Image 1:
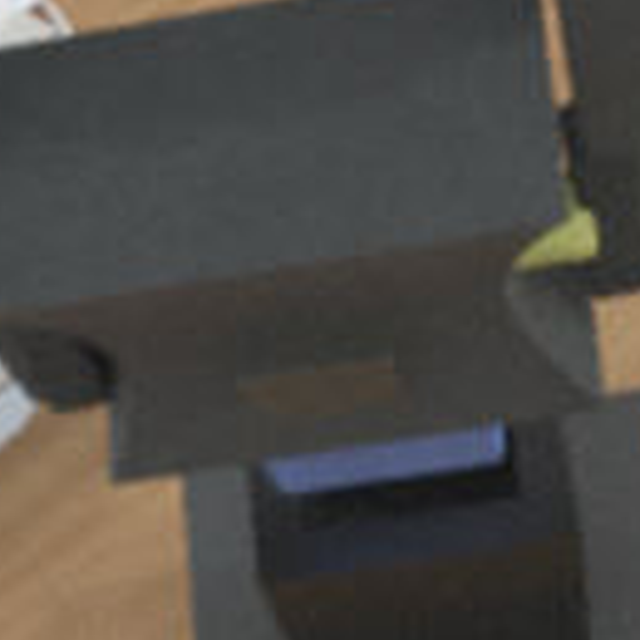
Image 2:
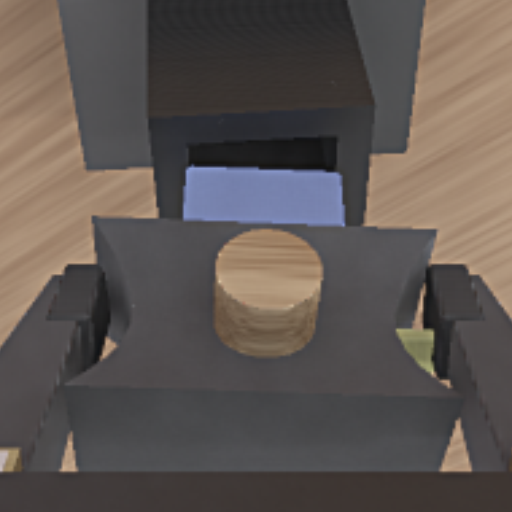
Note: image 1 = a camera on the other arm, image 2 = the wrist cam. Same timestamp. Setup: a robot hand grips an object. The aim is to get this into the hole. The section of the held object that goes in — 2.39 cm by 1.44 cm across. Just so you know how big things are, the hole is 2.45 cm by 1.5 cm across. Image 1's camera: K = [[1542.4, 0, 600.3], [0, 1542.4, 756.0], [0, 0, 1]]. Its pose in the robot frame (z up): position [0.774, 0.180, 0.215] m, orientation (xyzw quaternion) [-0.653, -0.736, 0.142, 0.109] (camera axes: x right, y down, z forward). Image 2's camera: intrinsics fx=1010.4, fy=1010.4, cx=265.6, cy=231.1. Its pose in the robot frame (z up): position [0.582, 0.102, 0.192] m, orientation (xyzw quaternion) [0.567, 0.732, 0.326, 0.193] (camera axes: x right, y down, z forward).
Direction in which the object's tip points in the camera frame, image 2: [0.00, -0.73, 0.69]
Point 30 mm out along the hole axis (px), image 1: (360, 287)
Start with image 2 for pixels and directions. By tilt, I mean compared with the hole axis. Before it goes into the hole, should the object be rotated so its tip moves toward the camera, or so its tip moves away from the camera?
It should be rotated so its tip moves away from the camera.
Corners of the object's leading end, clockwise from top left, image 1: (284, 382), (487, 350), (498, 461), (291, 493)
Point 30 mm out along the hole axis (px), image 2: (280, 311)
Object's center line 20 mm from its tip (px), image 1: (341, 315)
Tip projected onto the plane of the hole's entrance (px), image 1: (399, 454)
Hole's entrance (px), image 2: (262, 175)
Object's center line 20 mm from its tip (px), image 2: (261, 296)
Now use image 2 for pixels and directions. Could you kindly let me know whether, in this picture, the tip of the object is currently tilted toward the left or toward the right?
The tip is tilted toward the right.
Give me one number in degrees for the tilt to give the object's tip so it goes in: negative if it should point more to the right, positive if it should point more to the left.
+5.2°
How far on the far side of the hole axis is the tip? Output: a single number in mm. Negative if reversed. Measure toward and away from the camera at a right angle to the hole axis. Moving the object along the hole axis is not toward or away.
-0.6
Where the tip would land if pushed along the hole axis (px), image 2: (258, 173)
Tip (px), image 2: (261, 200)
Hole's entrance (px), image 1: (406, 456)
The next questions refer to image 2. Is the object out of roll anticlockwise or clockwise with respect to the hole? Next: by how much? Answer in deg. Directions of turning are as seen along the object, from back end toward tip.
3.2° clockwise
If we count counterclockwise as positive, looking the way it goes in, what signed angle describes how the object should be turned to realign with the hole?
3.2°
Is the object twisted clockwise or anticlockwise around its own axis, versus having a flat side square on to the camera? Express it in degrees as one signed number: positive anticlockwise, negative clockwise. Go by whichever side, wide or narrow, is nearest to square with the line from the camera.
-2.8
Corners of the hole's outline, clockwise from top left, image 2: (186, 144), (337, 135), (333, 203), (191, 212)
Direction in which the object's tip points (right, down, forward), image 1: [0.10, 0.30, 0.95]
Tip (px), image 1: (389, 421)
